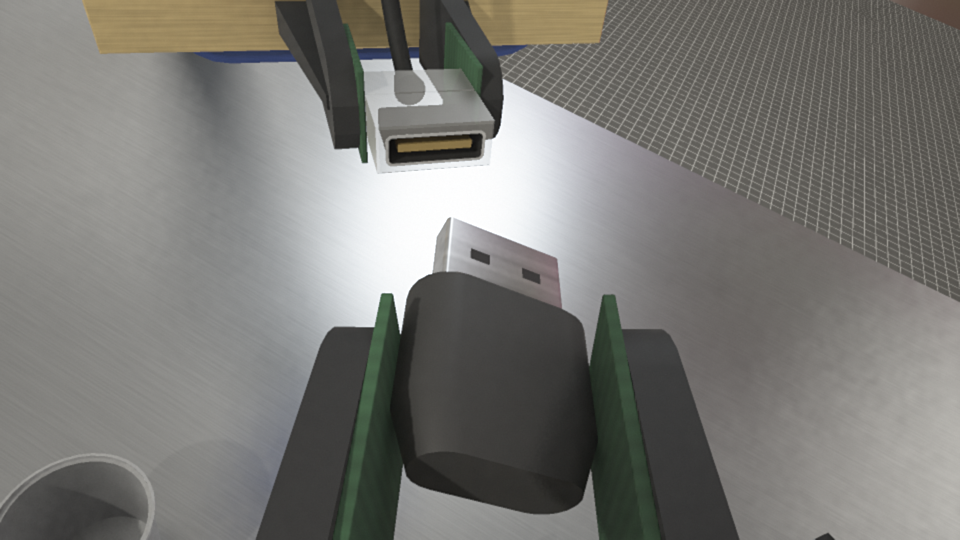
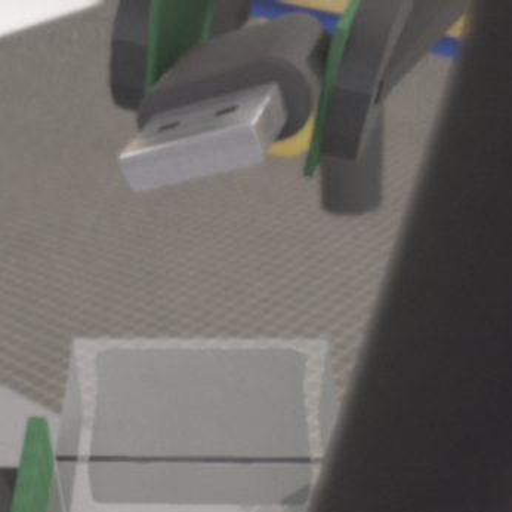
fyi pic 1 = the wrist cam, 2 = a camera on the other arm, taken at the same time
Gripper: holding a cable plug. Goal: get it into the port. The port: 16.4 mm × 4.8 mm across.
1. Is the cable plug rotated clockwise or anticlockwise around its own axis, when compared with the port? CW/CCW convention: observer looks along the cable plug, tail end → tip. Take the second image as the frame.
clockwise
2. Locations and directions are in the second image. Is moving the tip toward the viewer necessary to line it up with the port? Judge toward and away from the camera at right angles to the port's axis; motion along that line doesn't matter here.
no
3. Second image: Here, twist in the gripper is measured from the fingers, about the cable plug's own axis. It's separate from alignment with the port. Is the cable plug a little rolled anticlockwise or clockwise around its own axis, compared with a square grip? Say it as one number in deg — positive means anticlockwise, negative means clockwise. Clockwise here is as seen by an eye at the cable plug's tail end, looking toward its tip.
-28
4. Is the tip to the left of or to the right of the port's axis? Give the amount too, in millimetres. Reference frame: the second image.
1 mm left
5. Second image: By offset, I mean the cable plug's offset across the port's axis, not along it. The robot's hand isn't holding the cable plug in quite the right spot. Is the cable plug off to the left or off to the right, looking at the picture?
It's off to the left.
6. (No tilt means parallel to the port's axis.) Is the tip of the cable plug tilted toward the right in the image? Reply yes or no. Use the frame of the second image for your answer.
no
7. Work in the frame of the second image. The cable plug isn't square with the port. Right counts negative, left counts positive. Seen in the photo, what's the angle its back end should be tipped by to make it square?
17°
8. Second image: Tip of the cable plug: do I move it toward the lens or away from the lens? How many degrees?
Away from the lens, 5°
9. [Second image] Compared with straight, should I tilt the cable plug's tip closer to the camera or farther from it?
Farther from the camera.
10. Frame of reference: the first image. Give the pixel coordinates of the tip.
(497, 247)
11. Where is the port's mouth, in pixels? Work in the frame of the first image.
(436, 148)
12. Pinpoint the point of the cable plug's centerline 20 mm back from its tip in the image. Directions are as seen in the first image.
(497, 372)
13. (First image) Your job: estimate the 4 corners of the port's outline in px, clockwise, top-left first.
(388, 138), (483, 132), (481, 157), (388, 164)
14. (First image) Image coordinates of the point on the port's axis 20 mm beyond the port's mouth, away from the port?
(466, 214)
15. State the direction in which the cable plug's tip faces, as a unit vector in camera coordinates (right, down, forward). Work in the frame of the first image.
[0.02, -0.70, 0.71]
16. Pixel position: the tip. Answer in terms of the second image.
(188, 159)
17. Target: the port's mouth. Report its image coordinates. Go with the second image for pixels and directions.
(199, 374)
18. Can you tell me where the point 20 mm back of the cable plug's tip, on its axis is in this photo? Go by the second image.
(237, 89)
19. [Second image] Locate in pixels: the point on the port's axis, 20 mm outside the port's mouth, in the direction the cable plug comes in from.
(200, 235)
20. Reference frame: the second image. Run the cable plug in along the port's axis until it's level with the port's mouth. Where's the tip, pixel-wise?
(184, 356)
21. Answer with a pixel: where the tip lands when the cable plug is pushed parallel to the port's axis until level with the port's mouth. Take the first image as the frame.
(443, 137)
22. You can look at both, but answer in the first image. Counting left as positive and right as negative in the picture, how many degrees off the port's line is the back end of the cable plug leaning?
17°
